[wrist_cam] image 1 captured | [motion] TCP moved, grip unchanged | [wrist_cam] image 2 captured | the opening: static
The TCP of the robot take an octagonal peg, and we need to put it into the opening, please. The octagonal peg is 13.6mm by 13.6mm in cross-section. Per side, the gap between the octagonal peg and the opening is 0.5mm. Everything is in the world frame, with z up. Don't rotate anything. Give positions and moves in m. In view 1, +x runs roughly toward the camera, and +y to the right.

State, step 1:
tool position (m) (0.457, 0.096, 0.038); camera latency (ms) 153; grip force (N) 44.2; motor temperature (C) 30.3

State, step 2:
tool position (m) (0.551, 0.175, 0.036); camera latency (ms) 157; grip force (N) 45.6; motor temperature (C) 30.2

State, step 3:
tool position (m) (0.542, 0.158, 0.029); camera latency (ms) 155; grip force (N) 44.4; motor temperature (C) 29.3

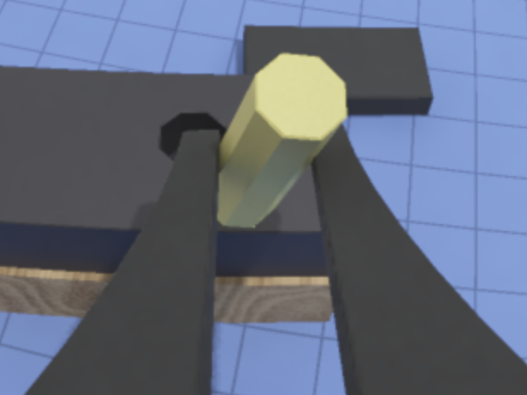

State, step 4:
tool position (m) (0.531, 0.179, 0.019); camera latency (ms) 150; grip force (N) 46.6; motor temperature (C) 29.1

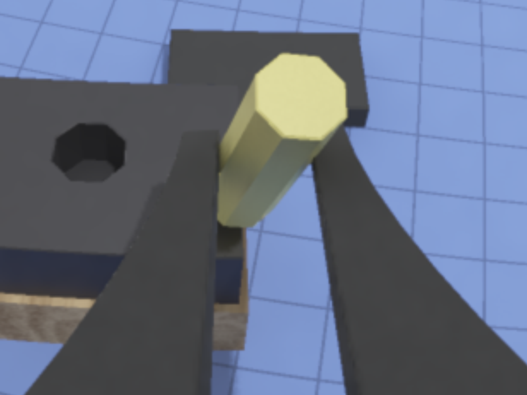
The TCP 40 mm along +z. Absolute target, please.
(0.531, 0.179, 0.059)
